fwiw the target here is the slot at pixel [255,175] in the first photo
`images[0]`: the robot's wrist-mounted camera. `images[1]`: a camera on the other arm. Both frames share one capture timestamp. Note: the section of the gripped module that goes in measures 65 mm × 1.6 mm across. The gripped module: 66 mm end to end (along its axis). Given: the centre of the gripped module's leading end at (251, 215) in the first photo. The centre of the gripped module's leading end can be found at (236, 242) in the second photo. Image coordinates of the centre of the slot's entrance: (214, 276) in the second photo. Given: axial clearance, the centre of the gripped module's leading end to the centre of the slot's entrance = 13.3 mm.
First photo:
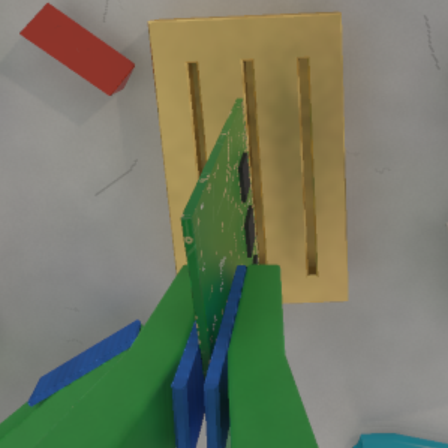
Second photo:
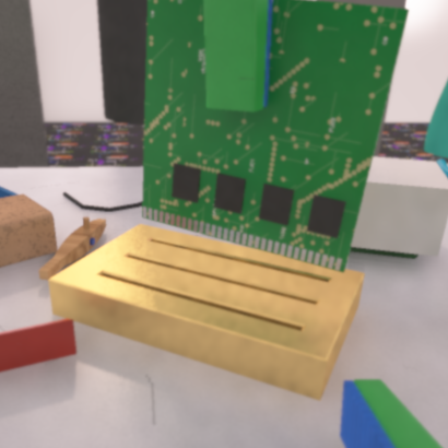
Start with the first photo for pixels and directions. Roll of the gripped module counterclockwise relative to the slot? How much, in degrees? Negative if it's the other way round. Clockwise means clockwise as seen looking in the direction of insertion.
+1

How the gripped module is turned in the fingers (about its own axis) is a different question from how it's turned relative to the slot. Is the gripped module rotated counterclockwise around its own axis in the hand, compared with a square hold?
Yes

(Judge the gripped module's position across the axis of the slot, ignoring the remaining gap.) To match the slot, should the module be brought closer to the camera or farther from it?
Closer

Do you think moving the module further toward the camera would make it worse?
No

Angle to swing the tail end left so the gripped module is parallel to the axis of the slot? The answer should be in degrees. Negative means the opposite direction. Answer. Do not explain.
+1

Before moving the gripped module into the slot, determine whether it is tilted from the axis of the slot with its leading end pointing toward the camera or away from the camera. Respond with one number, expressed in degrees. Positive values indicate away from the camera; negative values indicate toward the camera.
-3

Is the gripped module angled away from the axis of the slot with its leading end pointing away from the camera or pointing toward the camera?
Toward
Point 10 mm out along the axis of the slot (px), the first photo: (251, 187)
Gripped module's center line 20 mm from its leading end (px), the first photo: (243, 254)
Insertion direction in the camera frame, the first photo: [0.00, -0.26, 0.97]
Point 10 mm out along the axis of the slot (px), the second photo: (215, 247)
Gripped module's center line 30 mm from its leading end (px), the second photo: (249, 143)
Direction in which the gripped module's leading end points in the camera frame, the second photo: [-0.08, 0.88, 0.47]
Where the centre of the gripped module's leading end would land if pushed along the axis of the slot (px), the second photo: (234, 281)
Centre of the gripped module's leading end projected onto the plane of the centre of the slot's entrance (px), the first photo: (256, 197)
